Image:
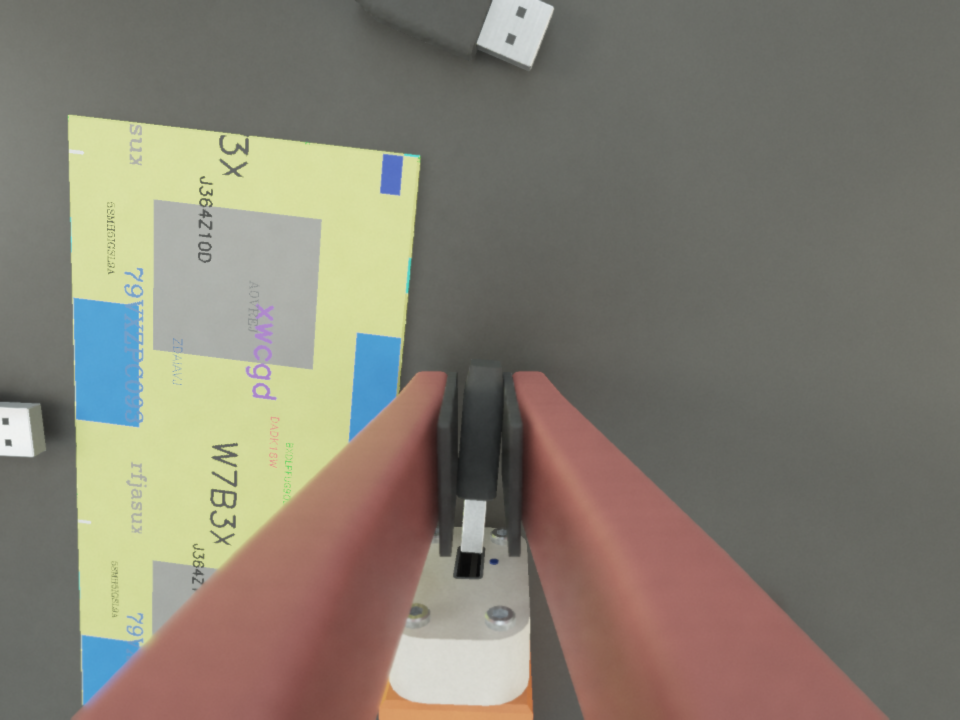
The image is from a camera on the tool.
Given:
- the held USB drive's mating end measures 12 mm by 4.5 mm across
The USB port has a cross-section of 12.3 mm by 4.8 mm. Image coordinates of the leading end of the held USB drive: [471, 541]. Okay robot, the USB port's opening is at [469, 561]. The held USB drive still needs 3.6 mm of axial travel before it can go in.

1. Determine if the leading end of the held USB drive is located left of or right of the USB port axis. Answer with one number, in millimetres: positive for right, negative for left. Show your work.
Leading end at [471, 541], USB port at [469, 561]
Gap along the axis ≈ 3.6 mm
Pushed straight in, it lands at [471, 556]
Its miss has a component of 2.0 px right
Scale that way ≈ 4.63 px/mm
Offset = 2.0 / 4.63 = 0.4 mm
Final answer: 0.4
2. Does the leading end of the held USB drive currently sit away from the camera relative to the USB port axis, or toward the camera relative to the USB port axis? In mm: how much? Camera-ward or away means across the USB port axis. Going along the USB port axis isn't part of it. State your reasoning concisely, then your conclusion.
Leading end at [471, 541], USB port at [469, 561]
Gap along the axis ≈ 3.6 mm
Pushed straight in, it lands at [471, 556]
Its miss has a component of 5.1 px away from the camera
Scale that way ≈ 2.4 px/mm
Offset = 5.1 / 2.4 = 2.1 mm
Final answer: Away, 2.1 mm
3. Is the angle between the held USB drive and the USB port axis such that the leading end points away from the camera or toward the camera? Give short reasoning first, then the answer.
If it were straight, the held USB drive would be seen about 62° from end-on
It's seen about 68° from end-on
Its back end leans 68 - 62 = 6° away from the camera, so its leading end points toward the camera
Final answer: Toward
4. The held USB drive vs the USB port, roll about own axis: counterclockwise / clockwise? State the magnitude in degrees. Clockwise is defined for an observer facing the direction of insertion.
Counterclockwise, 3°
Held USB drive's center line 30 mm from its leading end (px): [482, 405]
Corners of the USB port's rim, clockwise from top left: [460, 547], [482, 547], [479, 577], [456, 577]
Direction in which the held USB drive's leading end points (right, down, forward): [-0.08, 0.99, 0.11]
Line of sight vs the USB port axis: 60°
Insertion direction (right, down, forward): [0.00, 0.98, 0.22]
